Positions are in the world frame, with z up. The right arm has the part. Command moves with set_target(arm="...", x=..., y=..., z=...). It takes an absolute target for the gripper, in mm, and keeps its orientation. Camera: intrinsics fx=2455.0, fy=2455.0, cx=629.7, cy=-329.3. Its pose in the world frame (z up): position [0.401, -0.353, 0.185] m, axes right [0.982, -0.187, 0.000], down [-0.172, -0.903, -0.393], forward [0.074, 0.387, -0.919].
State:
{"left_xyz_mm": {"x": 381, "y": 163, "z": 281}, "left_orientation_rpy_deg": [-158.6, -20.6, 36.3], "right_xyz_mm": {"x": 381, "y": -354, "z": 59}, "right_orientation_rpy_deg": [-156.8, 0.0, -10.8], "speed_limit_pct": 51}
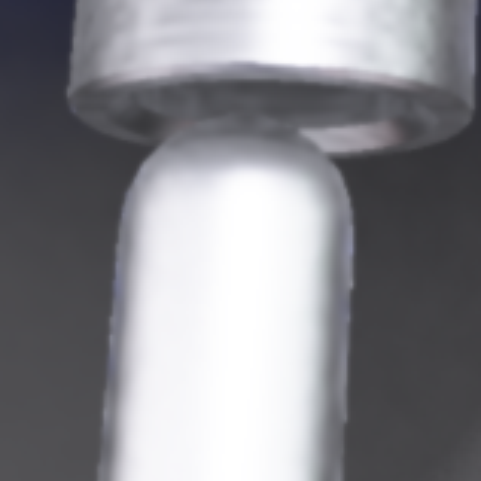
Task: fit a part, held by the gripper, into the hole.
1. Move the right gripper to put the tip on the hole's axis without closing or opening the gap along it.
set_target(arm="right", x=382, y=-354, z=58)
